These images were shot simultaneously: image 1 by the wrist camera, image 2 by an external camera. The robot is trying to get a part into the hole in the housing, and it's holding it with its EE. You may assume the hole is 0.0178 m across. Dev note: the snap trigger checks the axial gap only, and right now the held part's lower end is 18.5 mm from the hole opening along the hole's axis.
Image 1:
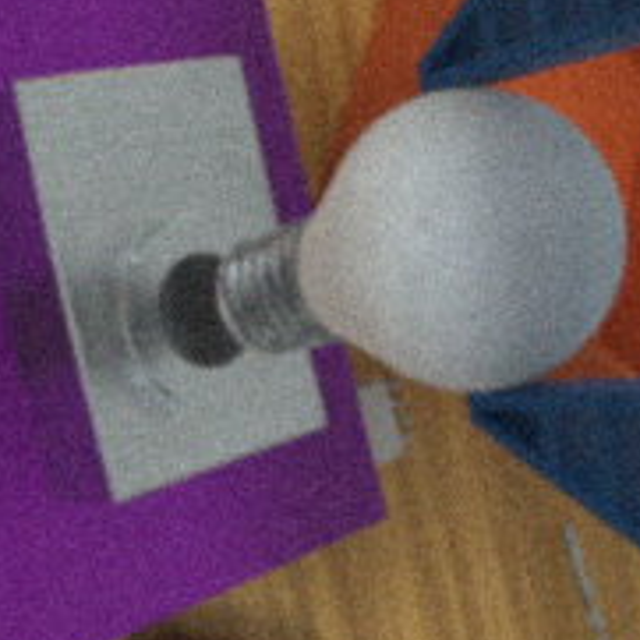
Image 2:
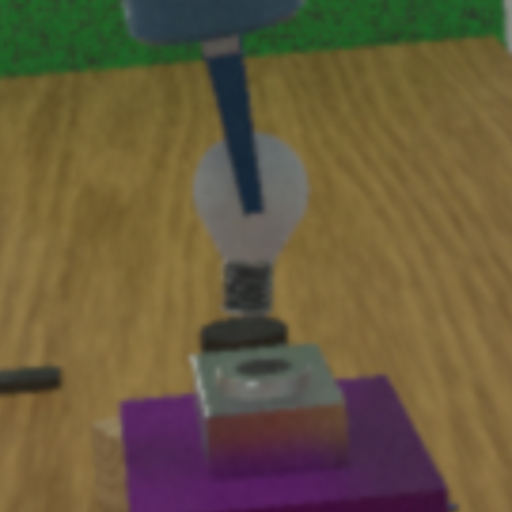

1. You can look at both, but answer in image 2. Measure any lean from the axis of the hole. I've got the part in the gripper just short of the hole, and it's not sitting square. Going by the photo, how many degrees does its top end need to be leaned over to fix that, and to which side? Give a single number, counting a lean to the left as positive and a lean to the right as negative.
6°
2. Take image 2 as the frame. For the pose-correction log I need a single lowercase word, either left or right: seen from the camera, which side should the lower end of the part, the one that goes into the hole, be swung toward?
right
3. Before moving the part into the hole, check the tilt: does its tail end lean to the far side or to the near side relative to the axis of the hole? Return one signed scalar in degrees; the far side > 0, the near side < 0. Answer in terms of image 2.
3
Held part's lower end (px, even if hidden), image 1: [259, 297]
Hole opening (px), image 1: [207, 310]
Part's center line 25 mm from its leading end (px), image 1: [391, 261]
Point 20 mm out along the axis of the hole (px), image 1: [286, 294]
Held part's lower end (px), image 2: [247, 310]
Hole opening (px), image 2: [263, 367]
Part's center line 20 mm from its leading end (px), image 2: [249, 247]
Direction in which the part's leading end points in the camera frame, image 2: [-0.02, 0.99, 0.15]
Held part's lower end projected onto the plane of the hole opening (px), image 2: [252, 367]
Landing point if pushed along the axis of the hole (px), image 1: [187, 311]
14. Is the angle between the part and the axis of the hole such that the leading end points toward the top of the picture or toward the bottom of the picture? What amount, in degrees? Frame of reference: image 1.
3 degrees down
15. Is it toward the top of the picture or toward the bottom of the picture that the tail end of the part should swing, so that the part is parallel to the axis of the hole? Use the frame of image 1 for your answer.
Down
